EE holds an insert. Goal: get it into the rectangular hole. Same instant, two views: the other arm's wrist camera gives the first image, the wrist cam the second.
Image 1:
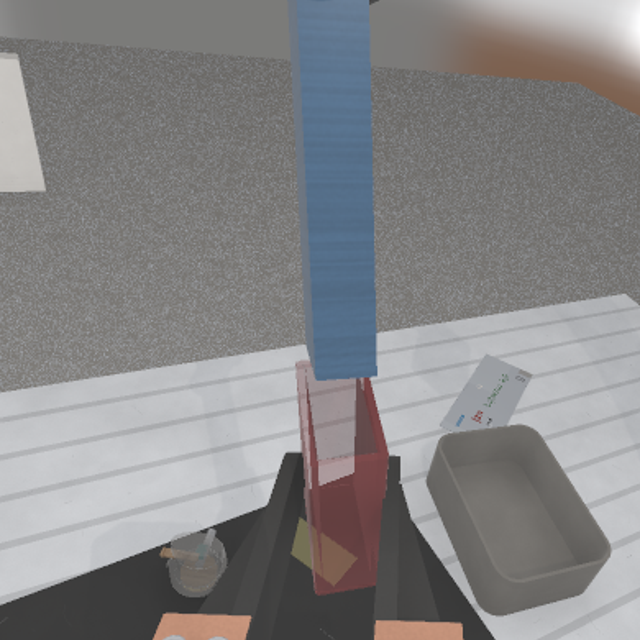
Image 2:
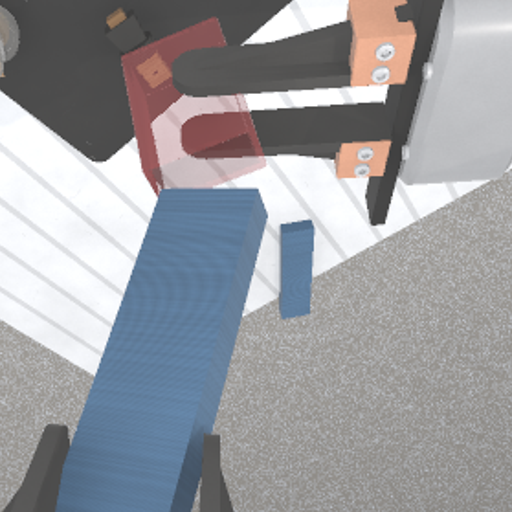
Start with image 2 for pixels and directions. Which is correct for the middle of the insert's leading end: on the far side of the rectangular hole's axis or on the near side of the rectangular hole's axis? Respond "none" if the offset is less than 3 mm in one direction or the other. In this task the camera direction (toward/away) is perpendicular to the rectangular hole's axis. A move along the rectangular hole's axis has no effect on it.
none
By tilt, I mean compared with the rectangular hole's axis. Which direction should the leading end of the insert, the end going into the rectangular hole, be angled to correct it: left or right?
left
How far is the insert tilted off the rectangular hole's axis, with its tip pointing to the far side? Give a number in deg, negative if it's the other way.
-2
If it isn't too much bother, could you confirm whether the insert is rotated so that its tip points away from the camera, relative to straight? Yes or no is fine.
No
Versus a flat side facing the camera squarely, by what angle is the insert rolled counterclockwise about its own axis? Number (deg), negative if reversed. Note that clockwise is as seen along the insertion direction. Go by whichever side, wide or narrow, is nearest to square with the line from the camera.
+28
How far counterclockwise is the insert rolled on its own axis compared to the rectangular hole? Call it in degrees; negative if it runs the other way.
0
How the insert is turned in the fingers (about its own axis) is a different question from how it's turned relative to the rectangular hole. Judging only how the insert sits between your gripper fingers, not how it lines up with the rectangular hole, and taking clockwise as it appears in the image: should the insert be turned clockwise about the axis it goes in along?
Yes
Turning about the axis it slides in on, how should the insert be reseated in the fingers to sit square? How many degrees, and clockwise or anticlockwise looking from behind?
20 degrees clockwise
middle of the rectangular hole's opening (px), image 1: (338,405)
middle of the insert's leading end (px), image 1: (338,360)
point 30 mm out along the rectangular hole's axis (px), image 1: (338,306)
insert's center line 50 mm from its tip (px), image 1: (329,129)
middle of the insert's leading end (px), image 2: (214,202)
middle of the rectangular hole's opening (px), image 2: (205,167)
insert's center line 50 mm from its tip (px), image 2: (169,348)
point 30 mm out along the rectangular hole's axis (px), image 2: (224,239)
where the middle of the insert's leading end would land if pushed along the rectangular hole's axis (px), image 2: (205,167)
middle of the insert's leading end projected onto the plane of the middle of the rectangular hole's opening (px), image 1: (338,405)
